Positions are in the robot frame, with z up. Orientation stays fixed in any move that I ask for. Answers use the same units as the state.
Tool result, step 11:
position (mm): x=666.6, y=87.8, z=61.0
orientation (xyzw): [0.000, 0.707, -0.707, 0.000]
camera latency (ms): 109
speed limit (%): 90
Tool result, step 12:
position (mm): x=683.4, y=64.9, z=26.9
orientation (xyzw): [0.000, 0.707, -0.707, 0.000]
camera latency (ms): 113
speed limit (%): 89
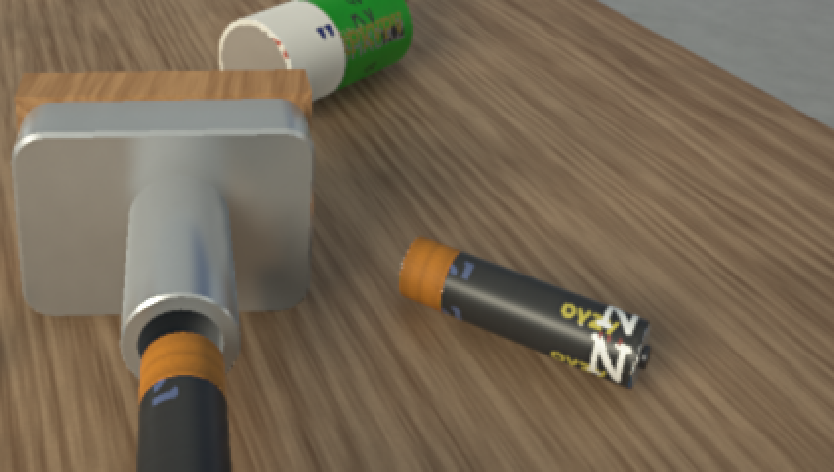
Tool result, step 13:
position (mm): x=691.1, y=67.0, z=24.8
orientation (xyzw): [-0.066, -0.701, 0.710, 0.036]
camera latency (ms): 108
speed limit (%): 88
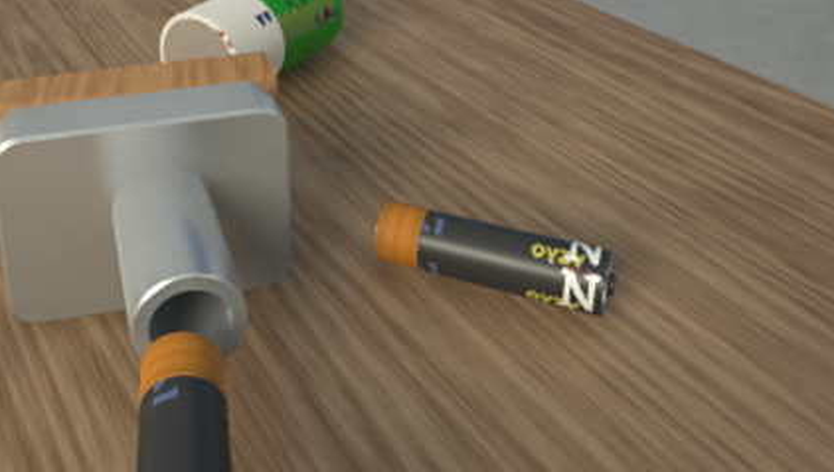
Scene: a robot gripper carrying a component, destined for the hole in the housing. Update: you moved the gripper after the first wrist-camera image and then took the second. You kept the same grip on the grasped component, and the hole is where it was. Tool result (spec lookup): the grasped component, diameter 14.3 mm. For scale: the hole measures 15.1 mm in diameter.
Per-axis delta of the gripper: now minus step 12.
x=7.7, y=2.1, z=-2.1
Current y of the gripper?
67.0
